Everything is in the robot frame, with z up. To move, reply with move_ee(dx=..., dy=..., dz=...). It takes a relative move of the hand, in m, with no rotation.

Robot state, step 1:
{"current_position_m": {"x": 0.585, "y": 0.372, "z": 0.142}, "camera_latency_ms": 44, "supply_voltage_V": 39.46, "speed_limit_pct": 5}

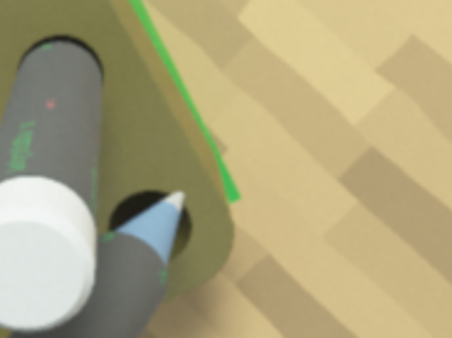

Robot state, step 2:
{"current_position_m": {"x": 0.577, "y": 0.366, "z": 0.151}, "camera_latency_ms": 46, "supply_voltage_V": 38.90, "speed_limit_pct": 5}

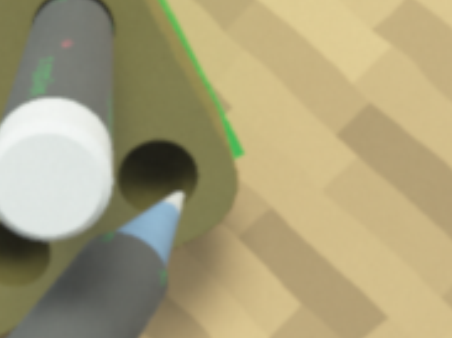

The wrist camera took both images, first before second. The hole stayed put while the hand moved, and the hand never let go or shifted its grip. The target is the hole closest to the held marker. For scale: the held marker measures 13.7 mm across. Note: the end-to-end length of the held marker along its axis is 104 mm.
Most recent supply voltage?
38.90 V
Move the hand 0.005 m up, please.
move_ee(dx=0.000, dy=0.000, dz=0.005)
